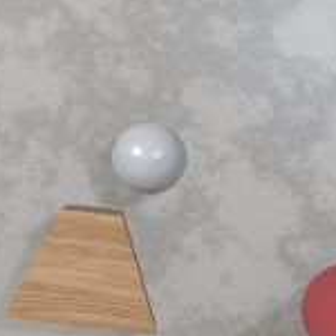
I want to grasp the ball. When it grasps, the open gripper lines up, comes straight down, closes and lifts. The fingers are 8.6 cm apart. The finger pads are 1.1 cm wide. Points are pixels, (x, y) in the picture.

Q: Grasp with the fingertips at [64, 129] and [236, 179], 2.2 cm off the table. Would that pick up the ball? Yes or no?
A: Yes
